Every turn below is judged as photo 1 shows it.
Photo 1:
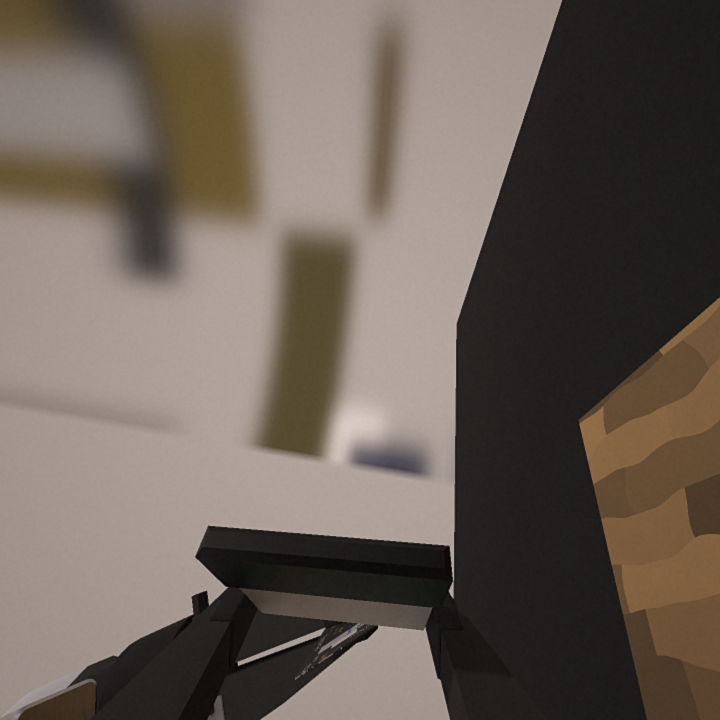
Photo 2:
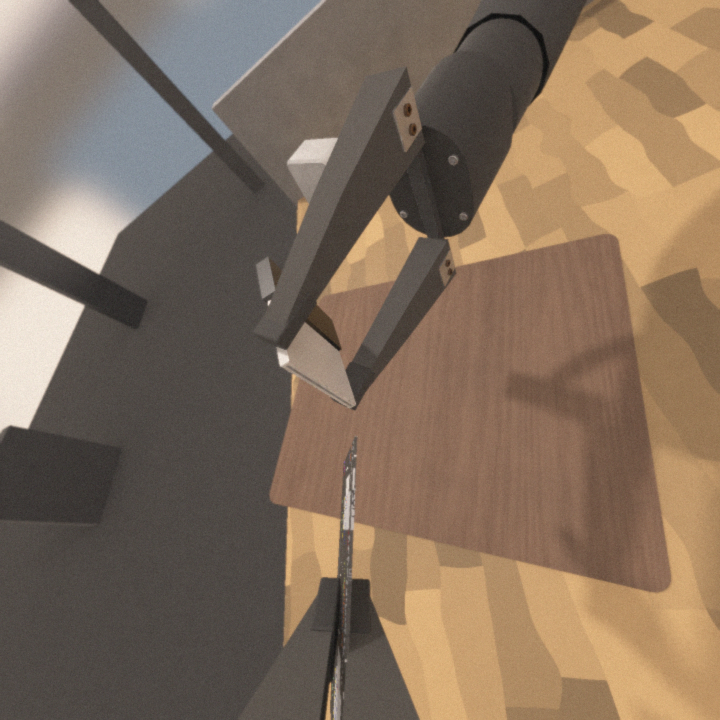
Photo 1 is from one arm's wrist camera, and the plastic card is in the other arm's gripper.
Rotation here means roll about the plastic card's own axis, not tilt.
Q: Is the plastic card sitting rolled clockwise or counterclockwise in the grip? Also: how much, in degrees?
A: Counterclockwise, 7°
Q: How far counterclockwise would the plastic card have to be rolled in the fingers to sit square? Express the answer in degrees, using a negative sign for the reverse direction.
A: -7
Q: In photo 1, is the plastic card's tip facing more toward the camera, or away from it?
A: Toward
